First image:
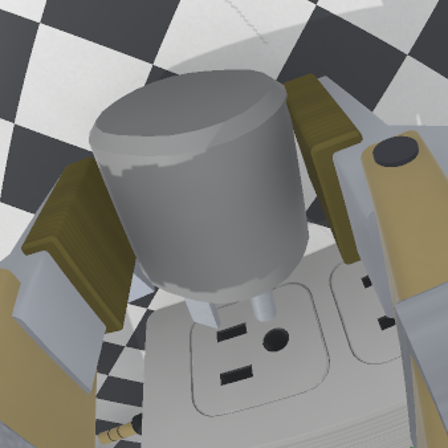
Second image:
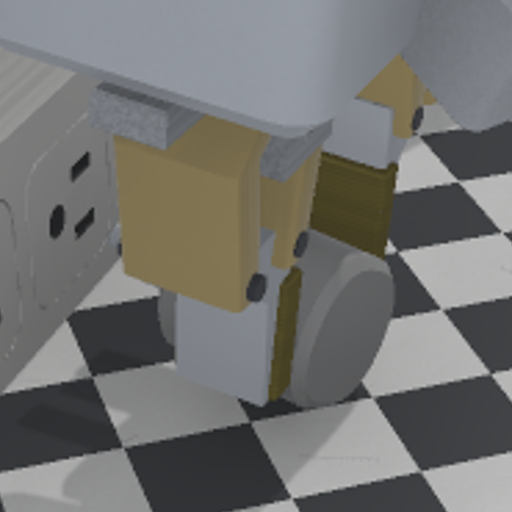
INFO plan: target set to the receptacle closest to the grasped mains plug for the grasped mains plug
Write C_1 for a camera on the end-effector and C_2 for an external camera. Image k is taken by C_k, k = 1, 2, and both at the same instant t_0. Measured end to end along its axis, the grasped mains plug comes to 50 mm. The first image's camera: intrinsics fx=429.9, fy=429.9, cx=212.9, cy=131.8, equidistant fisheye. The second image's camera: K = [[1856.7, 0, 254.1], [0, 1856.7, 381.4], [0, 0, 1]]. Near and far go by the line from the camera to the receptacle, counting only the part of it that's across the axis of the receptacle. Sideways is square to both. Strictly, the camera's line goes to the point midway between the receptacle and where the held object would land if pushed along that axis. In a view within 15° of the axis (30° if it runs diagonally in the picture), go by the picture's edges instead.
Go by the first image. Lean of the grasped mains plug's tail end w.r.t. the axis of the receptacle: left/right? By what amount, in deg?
Right, 14 degrees

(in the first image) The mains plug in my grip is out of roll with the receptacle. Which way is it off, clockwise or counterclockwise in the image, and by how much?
Clockwise, by 32°.

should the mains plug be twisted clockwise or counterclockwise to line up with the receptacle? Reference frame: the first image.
counterclockwise

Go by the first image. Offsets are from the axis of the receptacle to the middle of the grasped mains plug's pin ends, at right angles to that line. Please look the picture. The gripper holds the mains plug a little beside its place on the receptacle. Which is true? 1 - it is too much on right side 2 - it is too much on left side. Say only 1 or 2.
1

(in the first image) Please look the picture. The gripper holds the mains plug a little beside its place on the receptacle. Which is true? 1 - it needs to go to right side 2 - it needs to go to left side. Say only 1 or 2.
2
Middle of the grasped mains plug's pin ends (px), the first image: (241, 308)
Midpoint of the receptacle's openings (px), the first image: (253, 347)
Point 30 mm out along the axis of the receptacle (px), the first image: (194, 279)
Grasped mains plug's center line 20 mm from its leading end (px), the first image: (222, 241)
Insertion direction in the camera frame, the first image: [0.44, 0.77, 0.47]
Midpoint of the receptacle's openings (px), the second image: (70, 207)
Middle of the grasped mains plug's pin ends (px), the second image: (130, 236)
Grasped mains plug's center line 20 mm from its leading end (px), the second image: (216, 275)
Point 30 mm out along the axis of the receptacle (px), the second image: (215, 234)
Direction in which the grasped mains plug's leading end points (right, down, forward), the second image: [-0.82, -0.39, 0.42]
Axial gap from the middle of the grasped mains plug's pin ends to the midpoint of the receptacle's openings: 14.1 mm
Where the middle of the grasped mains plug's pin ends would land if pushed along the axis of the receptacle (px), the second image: (63, 224)
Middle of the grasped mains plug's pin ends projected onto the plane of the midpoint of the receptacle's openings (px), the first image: (264, 337)
